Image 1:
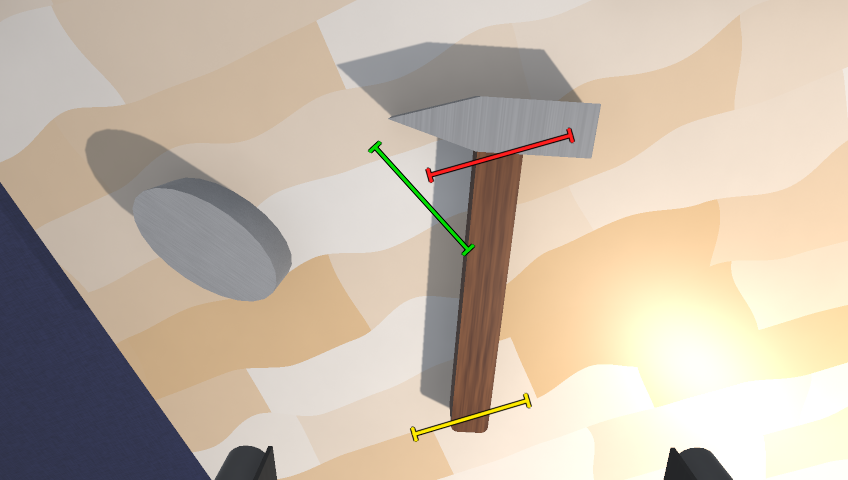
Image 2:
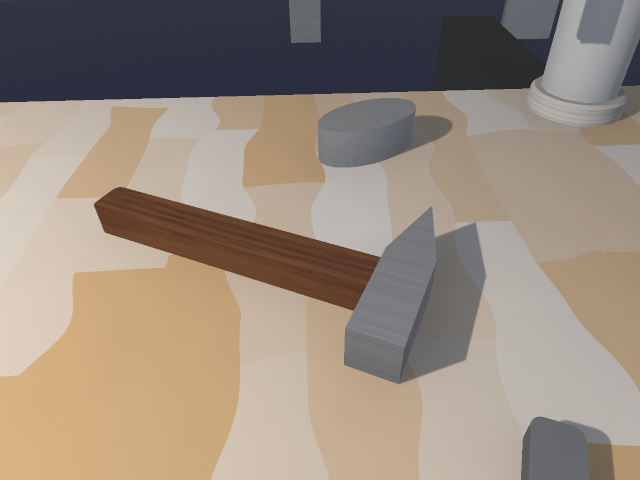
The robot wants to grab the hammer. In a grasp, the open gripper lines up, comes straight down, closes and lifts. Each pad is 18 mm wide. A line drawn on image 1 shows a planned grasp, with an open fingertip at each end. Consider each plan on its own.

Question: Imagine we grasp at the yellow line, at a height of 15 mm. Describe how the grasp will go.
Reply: It swings in the fingers, since they grip too far from its center of mass.

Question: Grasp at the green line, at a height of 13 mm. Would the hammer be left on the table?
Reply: Yes.
